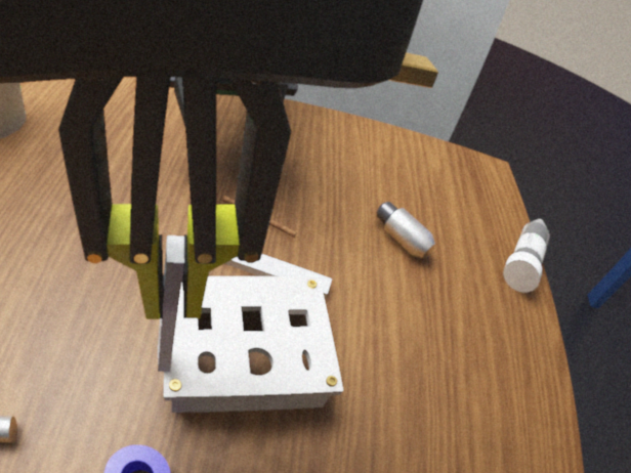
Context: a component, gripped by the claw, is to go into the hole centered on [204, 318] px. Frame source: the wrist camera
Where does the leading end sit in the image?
(163, 360)
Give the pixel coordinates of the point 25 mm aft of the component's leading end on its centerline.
(166, 333)
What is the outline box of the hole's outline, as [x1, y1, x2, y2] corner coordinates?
[196, 307, 213, 330]
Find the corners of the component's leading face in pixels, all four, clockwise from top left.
(157, 349), (170, 349), (170, 372), (157, 371)
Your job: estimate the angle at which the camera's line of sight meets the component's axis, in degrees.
29
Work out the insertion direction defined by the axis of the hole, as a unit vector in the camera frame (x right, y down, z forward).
[-0.09, 0.57, 0.82]
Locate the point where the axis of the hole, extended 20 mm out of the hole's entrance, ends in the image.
(206, 296)
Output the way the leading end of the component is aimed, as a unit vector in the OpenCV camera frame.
[-0.16, 0.59, 0.79]
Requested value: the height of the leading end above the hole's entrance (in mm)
0.5
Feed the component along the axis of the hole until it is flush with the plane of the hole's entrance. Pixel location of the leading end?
(163, 361)
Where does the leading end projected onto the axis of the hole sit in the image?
(204, 318)
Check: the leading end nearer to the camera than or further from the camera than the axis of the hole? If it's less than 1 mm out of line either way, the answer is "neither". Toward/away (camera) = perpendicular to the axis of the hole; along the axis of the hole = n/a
nearer
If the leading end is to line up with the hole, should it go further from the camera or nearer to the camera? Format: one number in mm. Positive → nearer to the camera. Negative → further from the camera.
-26.3
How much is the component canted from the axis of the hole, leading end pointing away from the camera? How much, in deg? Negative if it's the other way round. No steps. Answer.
-1
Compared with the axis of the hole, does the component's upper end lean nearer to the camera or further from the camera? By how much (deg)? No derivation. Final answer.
1° further
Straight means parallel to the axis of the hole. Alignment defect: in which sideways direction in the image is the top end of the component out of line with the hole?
Right
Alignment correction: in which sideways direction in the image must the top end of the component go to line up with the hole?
Left
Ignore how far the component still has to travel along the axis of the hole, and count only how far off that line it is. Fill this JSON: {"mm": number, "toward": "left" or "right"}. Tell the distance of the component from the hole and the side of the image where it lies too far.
{"mm": 20.4, "toward": "left"}
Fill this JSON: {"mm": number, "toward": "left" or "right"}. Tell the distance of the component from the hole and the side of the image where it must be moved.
{"mm": 20.4, "toward": "right"}
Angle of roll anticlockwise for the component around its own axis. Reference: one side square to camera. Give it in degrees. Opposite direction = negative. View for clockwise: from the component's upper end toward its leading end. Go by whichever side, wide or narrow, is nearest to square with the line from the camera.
+5
